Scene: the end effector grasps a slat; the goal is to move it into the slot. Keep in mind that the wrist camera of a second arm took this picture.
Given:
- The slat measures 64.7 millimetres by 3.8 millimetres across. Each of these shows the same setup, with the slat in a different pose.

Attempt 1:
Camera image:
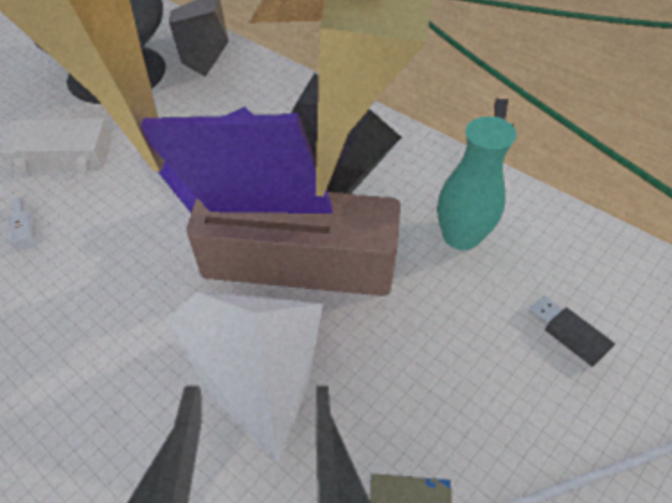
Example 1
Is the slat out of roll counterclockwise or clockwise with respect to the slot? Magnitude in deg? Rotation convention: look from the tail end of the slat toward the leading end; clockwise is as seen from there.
0.0°

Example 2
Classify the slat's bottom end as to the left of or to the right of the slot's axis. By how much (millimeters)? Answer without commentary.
right, 2.7 mm

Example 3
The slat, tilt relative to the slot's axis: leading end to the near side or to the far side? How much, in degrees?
far side, 16.6°

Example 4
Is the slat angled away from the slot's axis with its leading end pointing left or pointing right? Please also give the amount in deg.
right, 11.9°

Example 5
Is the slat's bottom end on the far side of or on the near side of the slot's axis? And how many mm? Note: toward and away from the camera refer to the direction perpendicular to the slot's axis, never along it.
far side, 3.5 mm

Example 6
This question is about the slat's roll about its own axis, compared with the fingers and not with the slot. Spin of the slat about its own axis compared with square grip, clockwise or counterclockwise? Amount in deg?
counterclockwise, 3.5°
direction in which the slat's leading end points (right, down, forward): [0.21, 0.27, 0.94]

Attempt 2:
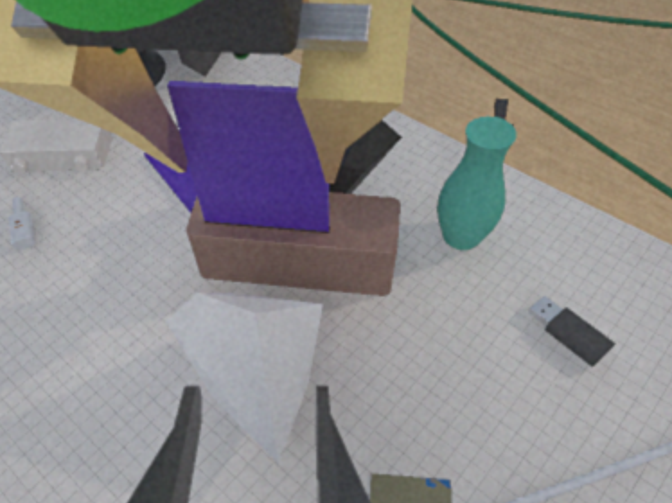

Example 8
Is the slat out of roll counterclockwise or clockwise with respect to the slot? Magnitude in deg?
0.0°

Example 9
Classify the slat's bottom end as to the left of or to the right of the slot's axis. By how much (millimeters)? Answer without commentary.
0.0 mm

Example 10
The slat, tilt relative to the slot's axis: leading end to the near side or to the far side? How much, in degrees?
0.0°

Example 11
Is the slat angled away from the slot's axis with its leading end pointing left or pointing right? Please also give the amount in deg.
0.0°

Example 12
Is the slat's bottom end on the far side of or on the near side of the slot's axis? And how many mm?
0.0 mm

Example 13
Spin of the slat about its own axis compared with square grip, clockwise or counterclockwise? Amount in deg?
0.0°
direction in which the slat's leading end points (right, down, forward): [0.05, 0.56, 0.82]

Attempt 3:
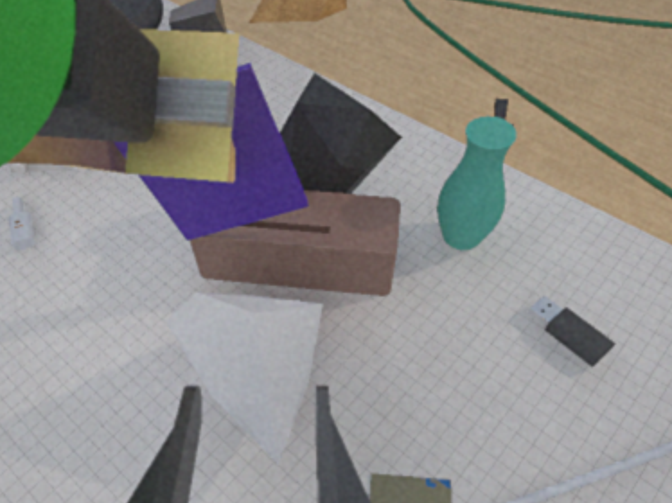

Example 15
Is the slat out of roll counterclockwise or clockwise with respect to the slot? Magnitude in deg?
counterclockwise, 14.5°

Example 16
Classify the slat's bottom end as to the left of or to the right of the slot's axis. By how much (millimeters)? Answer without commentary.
left, 9.7 mm

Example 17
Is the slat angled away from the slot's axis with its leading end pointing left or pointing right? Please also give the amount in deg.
right, 13.6°

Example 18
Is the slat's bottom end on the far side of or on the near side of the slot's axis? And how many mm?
near side, 2.6 mm

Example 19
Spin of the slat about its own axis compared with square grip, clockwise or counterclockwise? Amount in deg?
counterclockwise, 15.2°
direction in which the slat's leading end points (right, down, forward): [0.28, 0.51, 0.81]

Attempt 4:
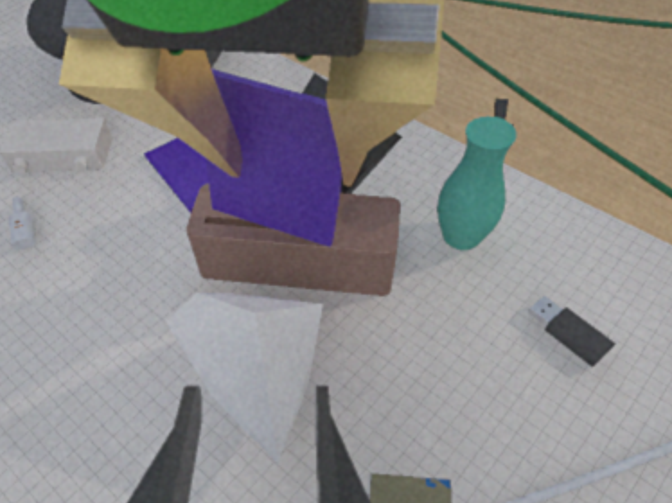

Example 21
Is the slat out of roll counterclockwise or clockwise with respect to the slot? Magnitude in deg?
clockwise, 12.1°

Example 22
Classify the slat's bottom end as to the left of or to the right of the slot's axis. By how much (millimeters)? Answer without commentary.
right, 2.6 mm

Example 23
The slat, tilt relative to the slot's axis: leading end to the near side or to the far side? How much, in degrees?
far side, 1.0°

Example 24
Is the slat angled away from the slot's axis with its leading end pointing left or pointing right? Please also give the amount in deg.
left, 5.2°

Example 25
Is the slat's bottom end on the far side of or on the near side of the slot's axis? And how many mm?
near side, 3.6 mm

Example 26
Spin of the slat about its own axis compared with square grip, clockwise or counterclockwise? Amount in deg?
clockwise, 12.1°
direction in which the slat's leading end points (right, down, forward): [-0.04, 0.56, 0.83]

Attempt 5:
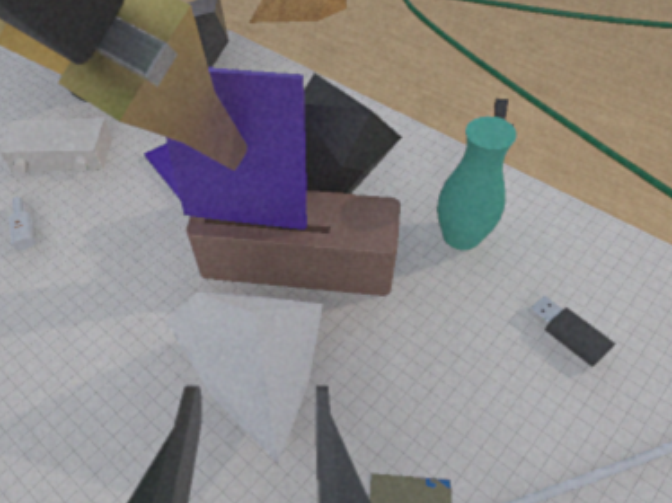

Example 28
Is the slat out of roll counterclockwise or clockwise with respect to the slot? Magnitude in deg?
clockwise, 2.3°

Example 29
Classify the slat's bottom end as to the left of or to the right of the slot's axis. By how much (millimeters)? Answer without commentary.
left, 10.7 mm

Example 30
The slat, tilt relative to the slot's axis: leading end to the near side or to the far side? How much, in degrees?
near side, 6.4°

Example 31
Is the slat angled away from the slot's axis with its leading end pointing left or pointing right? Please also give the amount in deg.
left, 2.5°

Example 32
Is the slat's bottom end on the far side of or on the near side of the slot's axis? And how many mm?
far side, 4.3 mm

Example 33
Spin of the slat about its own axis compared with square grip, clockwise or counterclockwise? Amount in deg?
counterclockwise, 28.1°
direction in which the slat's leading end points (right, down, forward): [0.03, 0.66, 0.75]

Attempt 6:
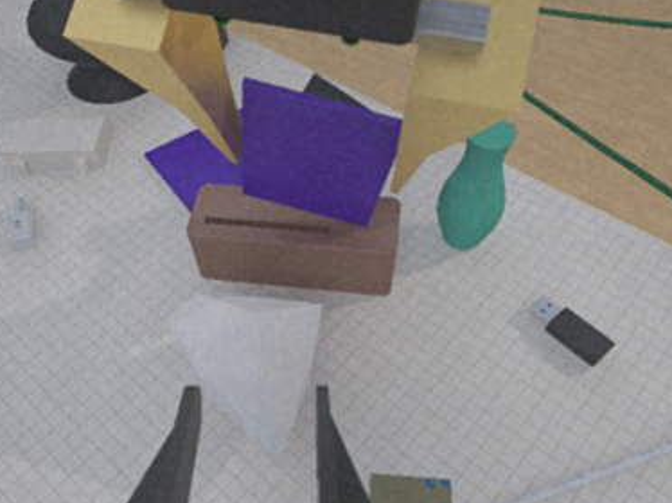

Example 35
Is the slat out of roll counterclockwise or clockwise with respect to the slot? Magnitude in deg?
clockwise, 5.3°

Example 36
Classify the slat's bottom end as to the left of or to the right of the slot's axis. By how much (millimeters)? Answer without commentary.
right, 20.6 mm

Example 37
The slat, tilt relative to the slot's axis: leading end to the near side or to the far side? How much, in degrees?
far side, 14.9°

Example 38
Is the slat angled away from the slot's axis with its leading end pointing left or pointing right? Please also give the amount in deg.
left, 6.5°

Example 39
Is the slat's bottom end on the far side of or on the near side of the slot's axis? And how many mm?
far side, 2.7 mm

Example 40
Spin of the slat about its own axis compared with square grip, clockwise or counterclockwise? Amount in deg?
clockwise, 0.3°
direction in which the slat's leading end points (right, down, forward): [-0.09, 0.34, 0.94]

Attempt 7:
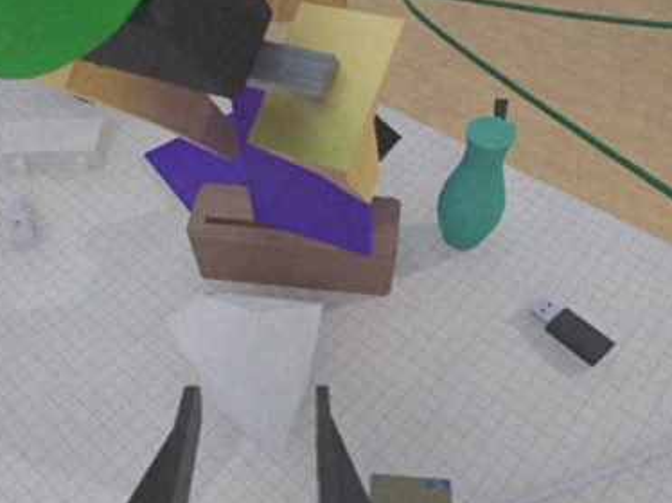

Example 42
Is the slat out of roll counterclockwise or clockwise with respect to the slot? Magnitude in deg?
clockwise, 20.8°

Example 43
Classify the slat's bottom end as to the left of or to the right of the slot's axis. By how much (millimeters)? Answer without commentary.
right, 21.7 mm

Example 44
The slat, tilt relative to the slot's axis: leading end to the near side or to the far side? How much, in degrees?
near side, 8.7°

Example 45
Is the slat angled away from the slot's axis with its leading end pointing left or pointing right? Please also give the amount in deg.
right, 1.9°

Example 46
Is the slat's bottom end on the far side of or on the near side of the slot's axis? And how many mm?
near side, 15.7 mm

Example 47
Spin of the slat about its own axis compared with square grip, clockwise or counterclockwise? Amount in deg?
counterclockwise, 0.3°
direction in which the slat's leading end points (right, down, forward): [0.10, 0.68, 0.73]

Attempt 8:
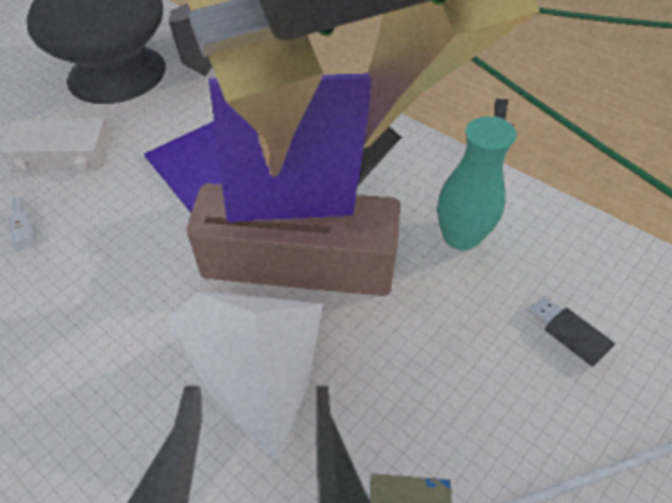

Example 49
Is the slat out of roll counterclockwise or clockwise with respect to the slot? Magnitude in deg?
counterclockwise, 13.7°

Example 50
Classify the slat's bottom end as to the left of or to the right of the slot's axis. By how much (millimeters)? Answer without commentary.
right, 12.5 mm

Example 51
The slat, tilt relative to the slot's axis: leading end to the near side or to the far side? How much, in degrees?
far side, 1.1°

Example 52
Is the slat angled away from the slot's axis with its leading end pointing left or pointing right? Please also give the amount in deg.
left, 4.0°

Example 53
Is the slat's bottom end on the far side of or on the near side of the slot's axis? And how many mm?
far side, 1.3 mm

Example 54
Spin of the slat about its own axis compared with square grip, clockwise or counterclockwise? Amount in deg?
clockwise, 17.1°
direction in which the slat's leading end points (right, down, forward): [-0.02, 0.55, 0.83]
